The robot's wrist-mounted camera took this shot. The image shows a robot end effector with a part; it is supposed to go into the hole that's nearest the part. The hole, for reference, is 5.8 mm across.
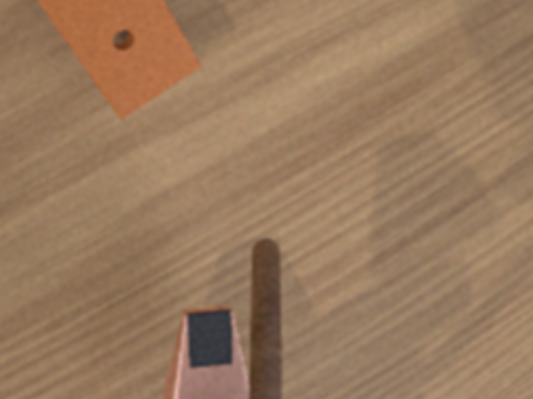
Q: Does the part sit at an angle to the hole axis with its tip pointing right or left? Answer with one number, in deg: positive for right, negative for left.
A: 25
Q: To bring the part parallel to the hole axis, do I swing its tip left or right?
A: Left
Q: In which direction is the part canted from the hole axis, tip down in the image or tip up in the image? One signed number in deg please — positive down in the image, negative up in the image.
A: -9
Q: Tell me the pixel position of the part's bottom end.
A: (266, 241)
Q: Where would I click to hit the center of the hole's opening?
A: (123, 40)
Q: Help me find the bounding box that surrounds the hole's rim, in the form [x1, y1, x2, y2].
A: [112, 29, 134, 50]
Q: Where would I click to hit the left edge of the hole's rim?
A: (112, 42)
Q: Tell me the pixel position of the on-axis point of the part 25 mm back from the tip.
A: (265, 374)
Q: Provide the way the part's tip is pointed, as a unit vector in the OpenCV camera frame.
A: [0.01, -0.67, 0.74]
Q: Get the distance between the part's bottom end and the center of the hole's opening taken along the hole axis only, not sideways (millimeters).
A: 83.5 mm
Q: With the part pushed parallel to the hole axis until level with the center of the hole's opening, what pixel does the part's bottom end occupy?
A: (122, 40)
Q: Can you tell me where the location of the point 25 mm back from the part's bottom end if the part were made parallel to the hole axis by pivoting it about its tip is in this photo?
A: (342, 345)
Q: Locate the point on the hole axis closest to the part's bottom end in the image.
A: (268, 241)
